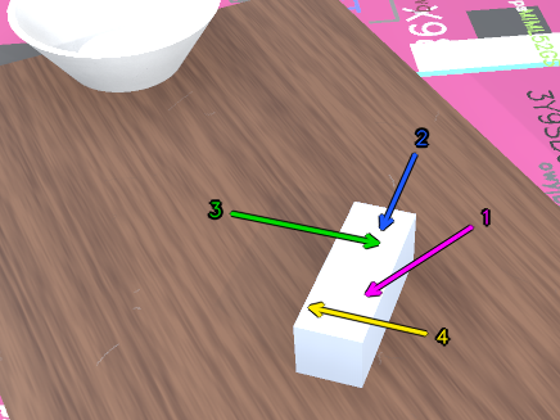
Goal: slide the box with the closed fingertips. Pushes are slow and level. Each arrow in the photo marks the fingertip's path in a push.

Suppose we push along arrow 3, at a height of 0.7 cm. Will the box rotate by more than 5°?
Yes
